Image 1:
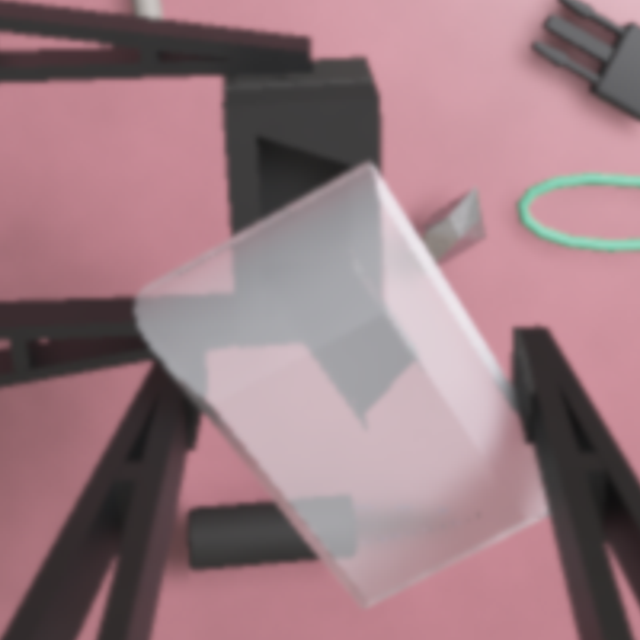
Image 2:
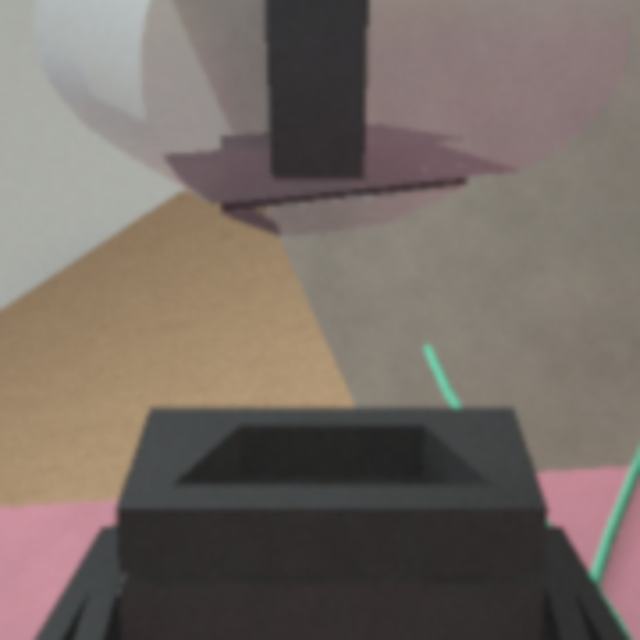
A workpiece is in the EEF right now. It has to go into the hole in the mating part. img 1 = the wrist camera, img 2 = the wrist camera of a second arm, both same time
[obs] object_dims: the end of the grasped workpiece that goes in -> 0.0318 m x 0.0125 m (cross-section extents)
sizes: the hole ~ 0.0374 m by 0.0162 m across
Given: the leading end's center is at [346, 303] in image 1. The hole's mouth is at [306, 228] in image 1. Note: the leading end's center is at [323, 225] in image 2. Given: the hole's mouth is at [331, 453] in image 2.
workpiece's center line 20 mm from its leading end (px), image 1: [361, 382]
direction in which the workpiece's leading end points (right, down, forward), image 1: [-0.12, -0.39, 0.91]
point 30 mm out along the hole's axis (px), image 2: [331, 217]
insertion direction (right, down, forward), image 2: [0.00, 0.95, 0.31]
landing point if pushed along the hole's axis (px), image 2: [324, 437]
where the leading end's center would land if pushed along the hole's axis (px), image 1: [331, 221]
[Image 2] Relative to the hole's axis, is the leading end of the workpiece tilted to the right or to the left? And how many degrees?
1.4° left
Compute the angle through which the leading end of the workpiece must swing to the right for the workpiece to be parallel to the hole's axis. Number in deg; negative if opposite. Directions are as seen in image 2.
1.4
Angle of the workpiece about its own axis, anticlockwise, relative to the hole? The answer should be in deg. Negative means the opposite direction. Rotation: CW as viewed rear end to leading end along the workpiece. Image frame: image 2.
28.4
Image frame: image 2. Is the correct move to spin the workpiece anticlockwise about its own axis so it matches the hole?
no
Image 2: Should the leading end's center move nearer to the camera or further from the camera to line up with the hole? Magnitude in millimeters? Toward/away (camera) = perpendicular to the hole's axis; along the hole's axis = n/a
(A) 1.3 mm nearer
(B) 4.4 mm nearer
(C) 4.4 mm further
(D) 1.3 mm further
B
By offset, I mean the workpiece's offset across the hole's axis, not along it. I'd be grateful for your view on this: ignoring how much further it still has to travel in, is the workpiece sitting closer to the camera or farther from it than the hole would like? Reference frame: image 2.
farther
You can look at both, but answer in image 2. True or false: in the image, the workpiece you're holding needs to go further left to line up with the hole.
False
